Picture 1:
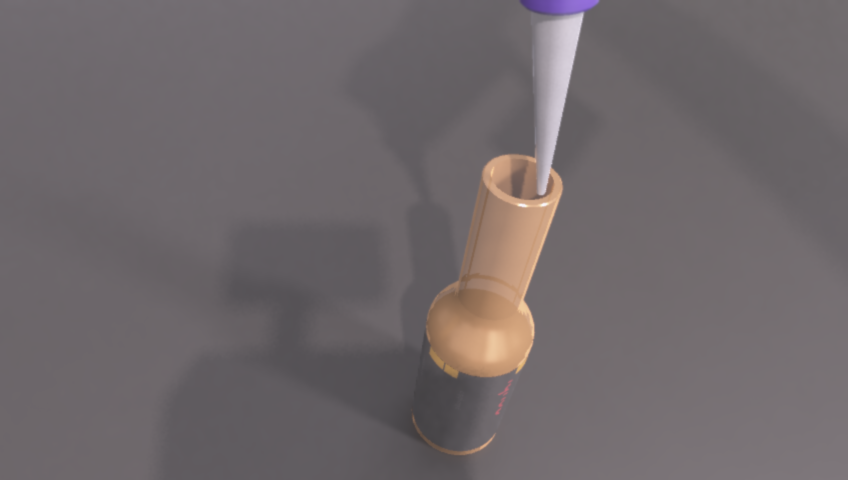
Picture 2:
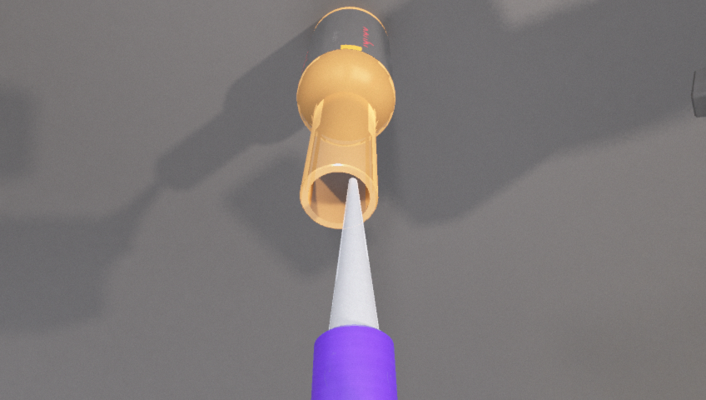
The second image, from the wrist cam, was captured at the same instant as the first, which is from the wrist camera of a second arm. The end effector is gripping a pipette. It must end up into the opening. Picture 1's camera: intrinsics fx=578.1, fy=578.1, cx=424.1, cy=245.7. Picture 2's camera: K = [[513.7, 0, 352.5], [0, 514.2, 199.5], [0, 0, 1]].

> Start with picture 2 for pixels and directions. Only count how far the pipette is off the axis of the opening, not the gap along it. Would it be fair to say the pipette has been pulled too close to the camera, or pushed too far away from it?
pulled
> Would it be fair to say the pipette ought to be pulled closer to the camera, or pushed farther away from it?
pushed
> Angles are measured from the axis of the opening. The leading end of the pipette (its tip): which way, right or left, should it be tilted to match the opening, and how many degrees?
Right, 2°
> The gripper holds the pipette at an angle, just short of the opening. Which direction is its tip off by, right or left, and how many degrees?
Left, 2 degrees
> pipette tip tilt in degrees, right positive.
-2
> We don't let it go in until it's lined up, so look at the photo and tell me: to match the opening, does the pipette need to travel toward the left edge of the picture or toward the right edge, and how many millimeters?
Toward the left edge, 3.9 mm
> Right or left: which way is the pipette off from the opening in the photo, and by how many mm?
Right, 3.9 mm
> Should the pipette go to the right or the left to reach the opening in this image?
The left
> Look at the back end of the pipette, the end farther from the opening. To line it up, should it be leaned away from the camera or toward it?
Toward it
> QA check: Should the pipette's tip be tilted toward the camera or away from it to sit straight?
The tip should be tilted 10° away from the camera.
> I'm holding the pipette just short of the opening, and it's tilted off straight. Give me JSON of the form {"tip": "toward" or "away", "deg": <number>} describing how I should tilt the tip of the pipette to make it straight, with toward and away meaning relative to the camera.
{"tip": "away", "deg": 10}
